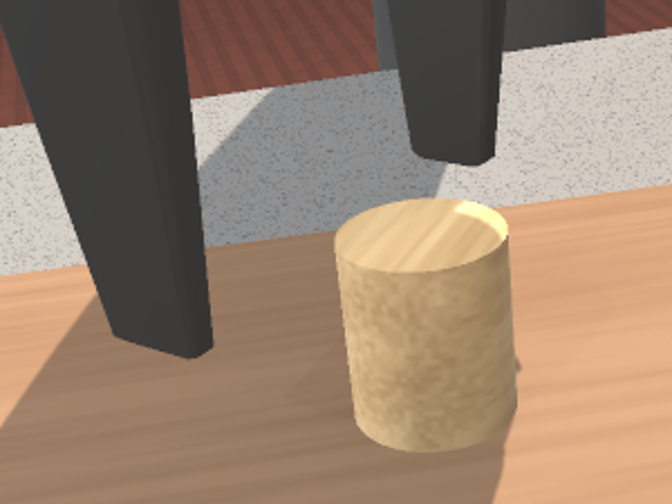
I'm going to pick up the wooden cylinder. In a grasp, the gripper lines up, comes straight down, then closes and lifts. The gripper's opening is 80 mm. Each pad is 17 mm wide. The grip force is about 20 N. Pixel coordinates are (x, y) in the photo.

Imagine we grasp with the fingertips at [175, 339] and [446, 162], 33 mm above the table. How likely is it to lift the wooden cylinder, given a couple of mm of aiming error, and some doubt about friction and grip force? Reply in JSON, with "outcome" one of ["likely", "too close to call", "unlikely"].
{"outcome": "unlikely"}
